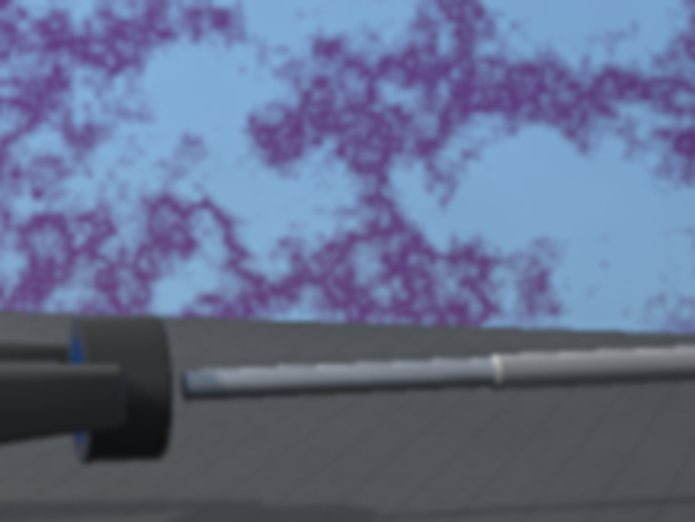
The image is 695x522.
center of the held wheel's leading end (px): [160, 387]
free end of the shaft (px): [184, 386]
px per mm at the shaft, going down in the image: 5.0
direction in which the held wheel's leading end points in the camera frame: [0.98, -0.05, 0.20]
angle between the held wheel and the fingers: 2°
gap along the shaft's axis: 4.5 mm
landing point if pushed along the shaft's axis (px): [182, 386]

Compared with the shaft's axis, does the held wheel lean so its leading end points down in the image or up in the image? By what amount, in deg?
0°

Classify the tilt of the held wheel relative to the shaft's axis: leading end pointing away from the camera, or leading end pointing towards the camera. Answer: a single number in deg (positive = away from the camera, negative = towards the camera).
-2

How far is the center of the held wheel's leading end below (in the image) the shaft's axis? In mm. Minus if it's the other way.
-0.1

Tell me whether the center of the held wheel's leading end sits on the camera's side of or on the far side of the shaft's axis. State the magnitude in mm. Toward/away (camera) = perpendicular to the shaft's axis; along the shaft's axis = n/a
Hard to tell from this view: probably between 2.0 mm to the camera's side and 10.0 mm to the far side. A closer look or another angle would help.
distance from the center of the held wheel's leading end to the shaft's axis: 1.8 mm
